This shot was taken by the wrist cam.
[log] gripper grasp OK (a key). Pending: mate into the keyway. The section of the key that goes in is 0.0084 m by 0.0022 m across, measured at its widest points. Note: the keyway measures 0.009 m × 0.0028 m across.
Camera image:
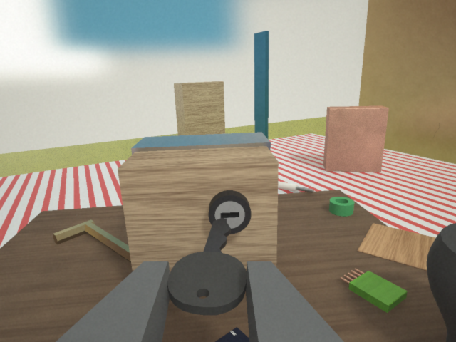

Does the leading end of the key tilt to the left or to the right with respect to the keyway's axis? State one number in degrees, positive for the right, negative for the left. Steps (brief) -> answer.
Leading end at (224, 220)
30 mm back along its center line: (211, 265)
If it were straight, that would be at (226, 259)
The difference has a component of 15.4 px to the left
At about 2.87 px/mm, that's 15.4 / 2.87 = 5.4 mm
Its back end leans asin(5.4 / 30) = 10° that way, so its leading end points to the right
Final answer: +10
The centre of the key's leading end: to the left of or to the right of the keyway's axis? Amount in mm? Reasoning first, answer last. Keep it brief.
Leading end at (224, 220), keyway at (229, 215)
Gap along the axis ≈ 11.5 mm
Pushed straight in, it lands at (223, 209)
Its miss has a component of 6.1 px to the left
Scale that way ≈ 2.09 px/mm
Offset = 6.1 / 2.09 = 2.9 mm
Final answer: left, 2.9 mm
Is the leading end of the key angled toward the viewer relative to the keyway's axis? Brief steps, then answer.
Leading end at (224, 220)
30 mm back along its center line: (211, 265)
If it were straight, that would be at (226, 259)
The difference has a component of 5.7 px away from the viewer
At about 2.48 px/mm, that's 5.7 / 2.48 = 2.3 mm
Its back end leans asin(2.3 / 30) = 4° that way, so its leading end points toward the viewer
Final answer: yes
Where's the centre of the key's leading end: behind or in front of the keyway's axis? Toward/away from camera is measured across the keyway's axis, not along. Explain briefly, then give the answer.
Leading end at (224, 220), keyway at (229, 215)
Gap along the axis ≈ 11.5 mm
Pushed straight in, it lands at (223, 209)
Its miss has a component of 6.2 px toward the viewer
Scale that way ≈ 1.91 px/mm
Offset = 6.2 / 1.91 = 3.2 mm
Final answer: in front
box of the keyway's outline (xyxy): [220, 212, 239, 218]
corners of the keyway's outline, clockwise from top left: (220, 212), (239, 212), (239, 217), (220, 218)
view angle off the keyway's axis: 26 degrees
